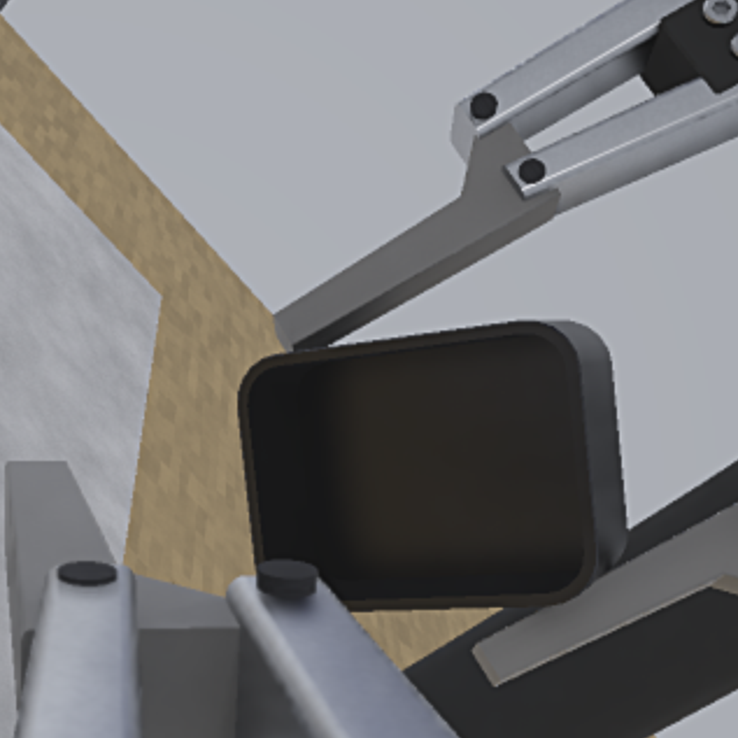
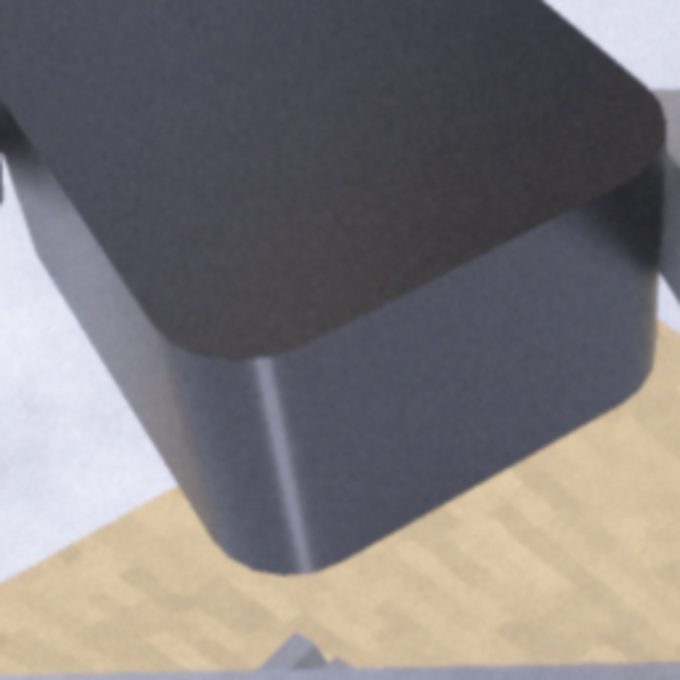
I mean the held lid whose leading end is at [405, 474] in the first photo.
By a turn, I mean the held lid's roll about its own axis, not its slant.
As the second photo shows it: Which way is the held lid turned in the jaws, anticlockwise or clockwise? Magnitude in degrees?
29° anticlockwise

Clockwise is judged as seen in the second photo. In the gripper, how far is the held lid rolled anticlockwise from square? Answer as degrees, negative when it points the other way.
29
